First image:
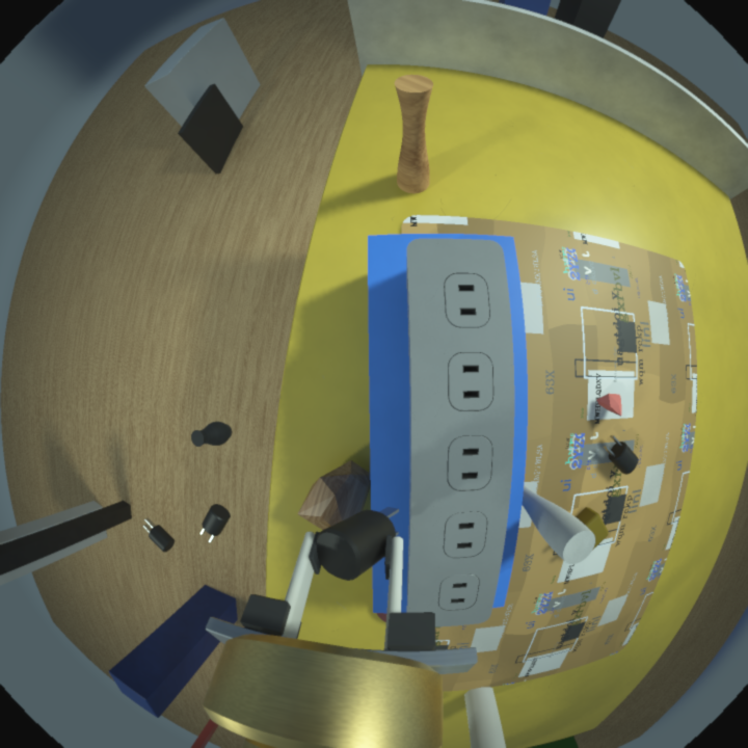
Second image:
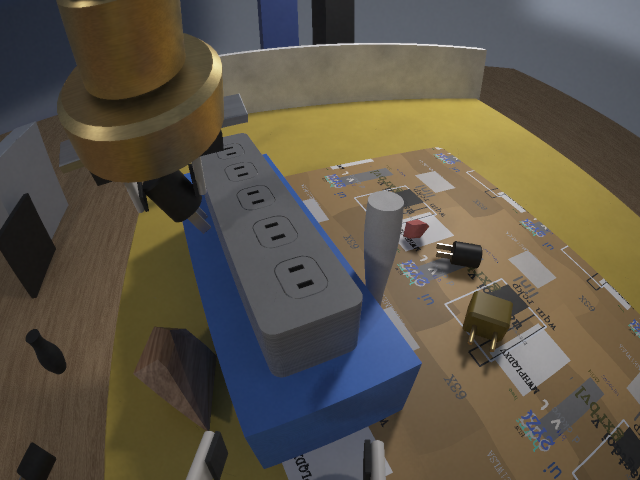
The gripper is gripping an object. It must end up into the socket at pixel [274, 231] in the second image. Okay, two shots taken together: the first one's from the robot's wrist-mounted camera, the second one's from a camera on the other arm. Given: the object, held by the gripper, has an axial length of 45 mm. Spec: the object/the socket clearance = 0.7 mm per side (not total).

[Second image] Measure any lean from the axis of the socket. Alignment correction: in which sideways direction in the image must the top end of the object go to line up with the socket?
Right
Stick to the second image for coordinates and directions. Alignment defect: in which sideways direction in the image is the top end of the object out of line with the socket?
Left
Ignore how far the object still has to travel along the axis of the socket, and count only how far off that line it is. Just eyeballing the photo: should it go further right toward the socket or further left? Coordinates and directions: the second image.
It should go further right.
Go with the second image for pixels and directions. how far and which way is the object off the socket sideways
40.6 mm left
